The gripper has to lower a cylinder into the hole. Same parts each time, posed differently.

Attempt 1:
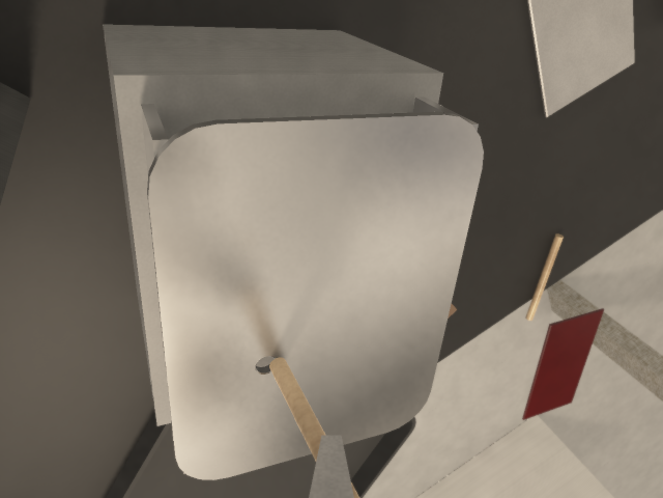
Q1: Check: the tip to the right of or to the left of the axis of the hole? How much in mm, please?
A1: Right, 2.8 mm
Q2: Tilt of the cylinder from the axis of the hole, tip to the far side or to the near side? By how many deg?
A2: Near side, 1°
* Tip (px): (277, 364)
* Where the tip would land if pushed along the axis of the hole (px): (276, 362)

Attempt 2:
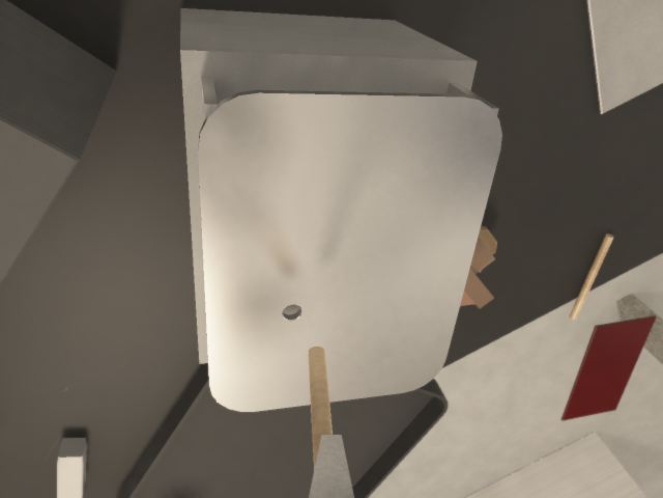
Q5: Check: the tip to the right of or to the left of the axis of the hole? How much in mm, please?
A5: Right, 3.4 mm
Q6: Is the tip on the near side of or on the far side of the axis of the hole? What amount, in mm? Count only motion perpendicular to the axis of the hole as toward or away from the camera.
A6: Near side, 1.0 mm
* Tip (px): (316, 352)
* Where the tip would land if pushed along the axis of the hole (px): (302, 307)

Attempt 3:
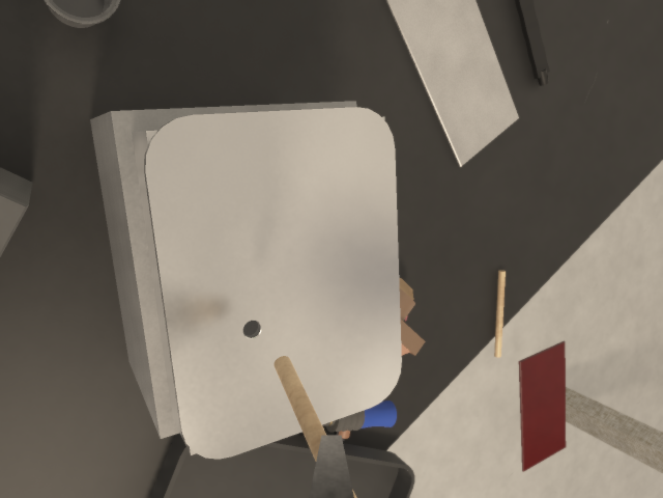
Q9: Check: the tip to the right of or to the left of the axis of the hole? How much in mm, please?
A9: Left, 1.7 mm
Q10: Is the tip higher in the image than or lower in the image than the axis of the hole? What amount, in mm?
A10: Lower, 0.2 mm
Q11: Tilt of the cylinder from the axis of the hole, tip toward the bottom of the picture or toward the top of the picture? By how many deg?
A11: Up, 18°
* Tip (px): (282, 362)
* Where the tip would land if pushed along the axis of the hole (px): (247, 330)

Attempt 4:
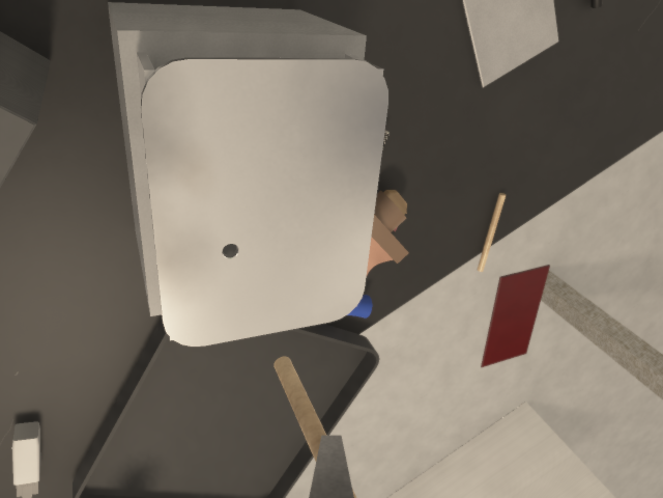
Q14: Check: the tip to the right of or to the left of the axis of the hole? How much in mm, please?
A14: Right, 0.1 mm
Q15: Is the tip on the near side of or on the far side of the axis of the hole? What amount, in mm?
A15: Far side, 0.3 mm
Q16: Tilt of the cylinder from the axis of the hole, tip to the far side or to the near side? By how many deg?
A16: 0°
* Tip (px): (282, 363)
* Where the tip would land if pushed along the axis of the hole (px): (231, 251)

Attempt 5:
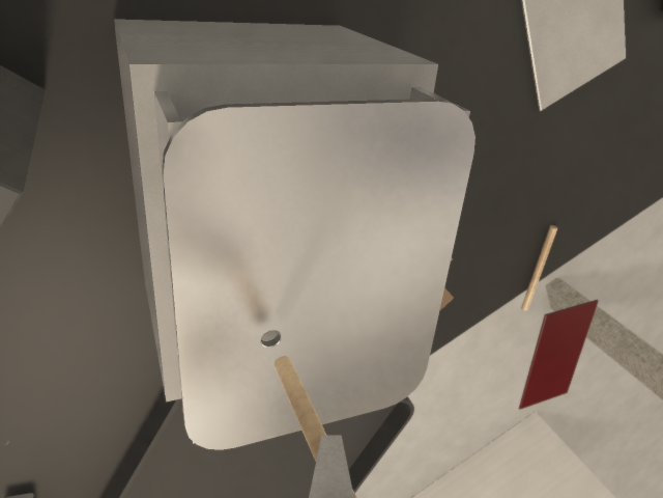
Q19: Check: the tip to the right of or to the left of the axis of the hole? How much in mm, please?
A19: 0.0 mm
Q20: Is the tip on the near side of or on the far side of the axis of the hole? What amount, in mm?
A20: 0.0 mm
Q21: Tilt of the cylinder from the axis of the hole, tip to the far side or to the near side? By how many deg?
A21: 0°
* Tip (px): (282, 362)
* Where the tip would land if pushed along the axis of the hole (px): (271, 338)

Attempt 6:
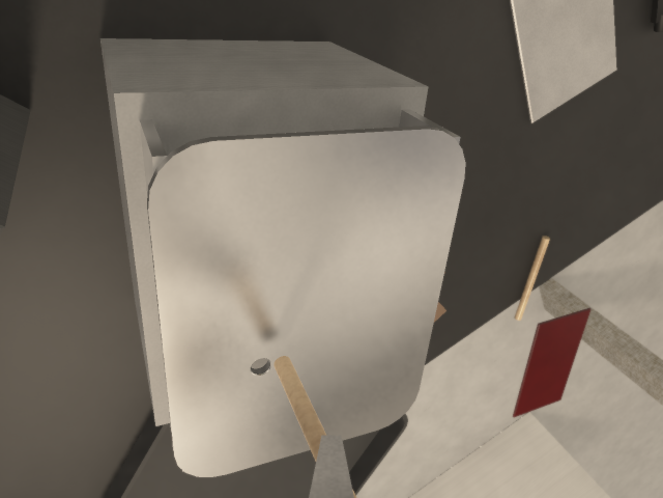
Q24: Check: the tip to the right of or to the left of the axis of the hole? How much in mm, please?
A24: Right, 5.6 mm
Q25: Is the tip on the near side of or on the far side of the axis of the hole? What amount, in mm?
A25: Near side, 4.1 mm
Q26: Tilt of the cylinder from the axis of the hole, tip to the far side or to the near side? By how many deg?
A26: 0°
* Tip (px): (282, 362)
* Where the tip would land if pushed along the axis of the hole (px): (275, 348)

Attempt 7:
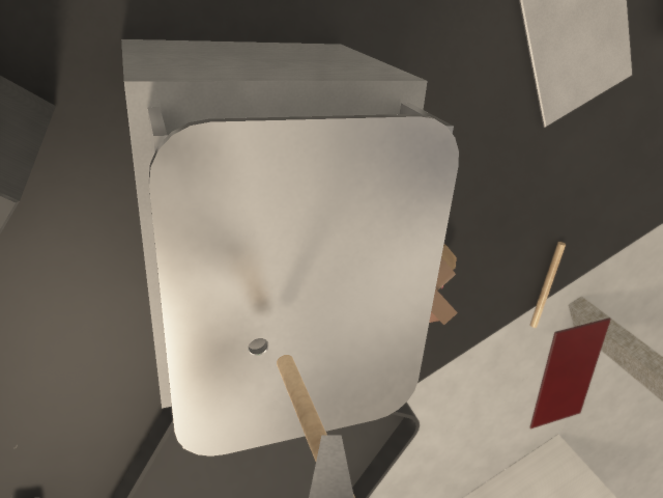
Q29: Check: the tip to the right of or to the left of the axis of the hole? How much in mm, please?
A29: Right, 5.2 mm
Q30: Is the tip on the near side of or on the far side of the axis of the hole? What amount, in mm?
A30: Near side, 3.1 mm
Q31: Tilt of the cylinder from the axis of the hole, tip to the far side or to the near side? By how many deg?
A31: Near side, 2°
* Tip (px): (284, 361)
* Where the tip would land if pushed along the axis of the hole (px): (272, 332)

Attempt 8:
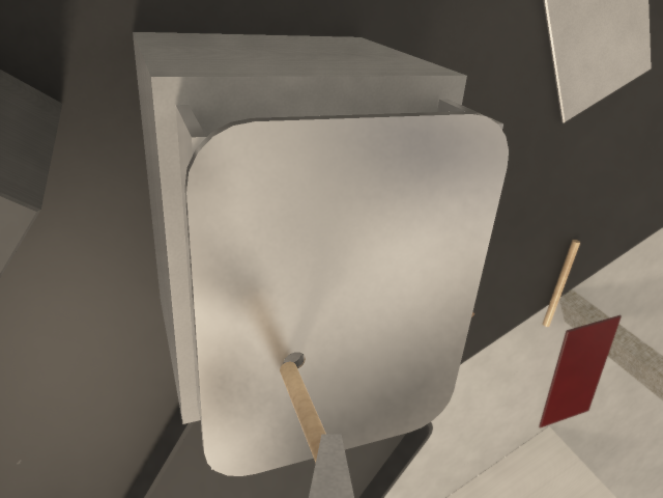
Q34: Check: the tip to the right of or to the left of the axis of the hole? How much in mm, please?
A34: Left, 2.3 mm
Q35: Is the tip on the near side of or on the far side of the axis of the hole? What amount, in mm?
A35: Far side, 1.1 mm
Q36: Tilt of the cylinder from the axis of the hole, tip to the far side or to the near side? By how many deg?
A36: Far side, 3°
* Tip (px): (288, 368)
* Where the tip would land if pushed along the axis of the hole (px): (287, 368)
